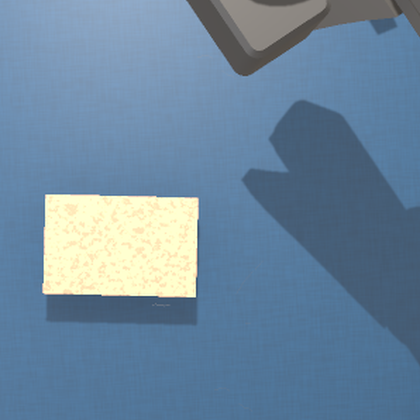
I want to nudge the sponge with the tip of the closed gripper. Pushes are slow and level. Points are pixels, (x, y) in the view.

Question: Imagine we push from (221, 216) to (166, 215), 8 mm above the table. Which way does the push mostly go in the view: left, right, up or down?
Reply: left

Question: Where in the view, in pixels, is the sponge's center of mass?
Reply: (121, 244)

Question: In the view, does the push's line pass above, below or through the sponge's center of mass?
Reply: Above it

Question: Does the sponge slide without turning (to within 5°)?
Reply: No
